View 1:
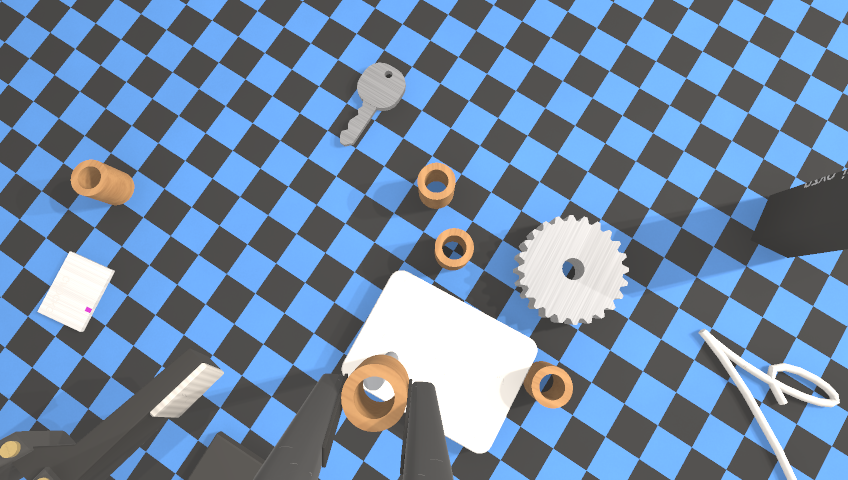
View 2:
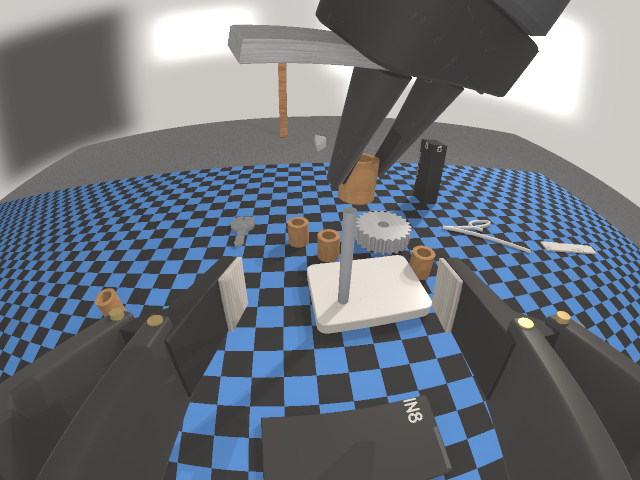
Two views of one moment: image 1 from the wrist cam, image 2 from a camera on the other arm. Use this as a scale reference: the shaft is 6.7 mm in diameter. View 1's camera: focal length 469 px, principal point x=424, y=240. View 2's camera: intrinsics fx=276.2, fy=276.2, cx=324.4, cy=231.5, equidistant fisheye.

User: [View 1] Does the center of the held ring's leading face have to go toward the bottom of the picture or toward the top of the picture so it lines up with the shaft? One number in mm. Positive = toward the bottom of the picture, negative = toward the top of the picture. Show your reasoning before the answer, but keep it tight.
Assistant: Leading end at x=380, y=383, shaft at x=373, y=379
Gap along the axis ≈ 6.5 mm
Pushed straight on, it lands at x=383, y=380
Its miss has a component of 0.5 px toward the bottom of the picture
Scale that way ≈ 3.24 px/mm
Offset = 0.5 / 3.24 = 0.2 mm
Answer: -0.2
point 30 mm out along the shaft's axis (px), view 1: x=358, y=397
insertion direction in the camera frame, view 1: [0.02, 0.15, 0.99]
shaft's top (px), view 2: x=350, y=210
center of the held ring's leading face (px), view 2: x=355, y=196
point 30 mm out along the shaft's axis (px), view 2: x=353, y=150
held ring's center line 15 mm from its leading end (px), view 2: x=359, y=167
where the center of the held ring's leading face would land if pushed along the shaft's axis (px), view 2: x=355, y=208
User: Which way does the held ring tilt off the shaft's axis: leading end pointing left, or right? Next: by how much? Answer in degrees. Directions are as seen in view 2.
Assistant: left, 2 deg
